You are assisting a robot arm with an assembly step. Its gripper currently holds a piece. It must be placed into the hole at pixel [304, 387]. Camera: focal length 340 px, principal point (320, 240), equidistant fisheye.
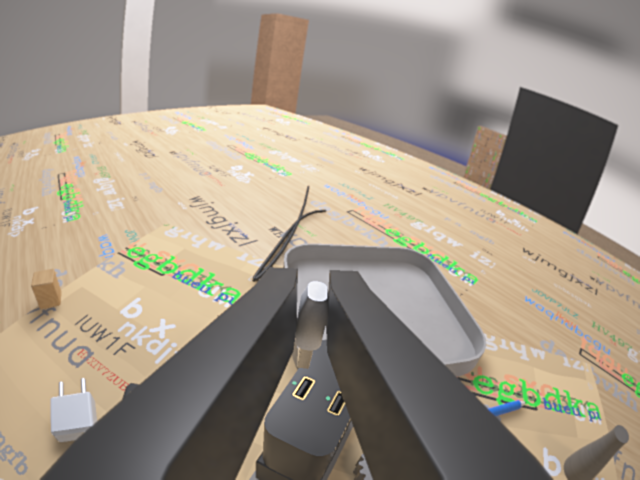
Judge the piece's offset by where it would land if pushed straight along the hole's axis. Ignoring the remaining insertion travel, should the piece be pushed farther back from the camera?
Yes.
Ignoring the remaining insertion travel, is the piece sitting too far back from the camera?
No.
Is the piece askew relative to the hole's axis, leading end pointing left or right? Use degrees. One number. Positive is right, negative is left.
-1
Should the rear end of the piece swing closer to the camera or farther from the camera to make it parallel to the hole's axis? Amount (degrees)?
Farther, 1°
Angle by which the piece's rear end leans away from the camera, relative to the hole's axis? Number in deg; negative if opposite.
-1
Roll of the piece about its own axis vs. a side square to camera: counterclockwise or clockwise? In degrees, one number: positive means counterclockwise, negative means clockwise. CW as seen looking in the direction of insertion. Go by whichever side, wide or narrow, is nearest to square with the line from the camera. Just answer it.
7
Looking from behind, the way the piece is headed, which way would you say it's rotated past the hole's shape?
Counterclockwise.
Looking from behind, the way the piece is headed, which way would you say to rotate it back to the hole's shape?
Clockwise.
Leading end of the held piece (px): (303, 356)
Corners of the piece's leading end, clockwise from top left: (298, 344), (309, 345), (308, 369), (296, 367)
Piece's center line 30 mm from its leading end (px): (315, 299)
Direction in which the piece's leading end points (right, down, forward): [-0.16, 0.84, 0.51]
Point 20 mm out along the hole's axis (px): (309, 362)
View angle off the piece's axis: 39°
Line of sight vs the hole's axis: 35°
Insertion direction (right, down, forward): [-0.15, 0.86, 0.49]
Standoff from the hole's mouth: 35 mm
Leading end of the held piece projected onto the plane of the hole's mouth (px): (294, 404)
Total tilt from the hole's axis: 2°
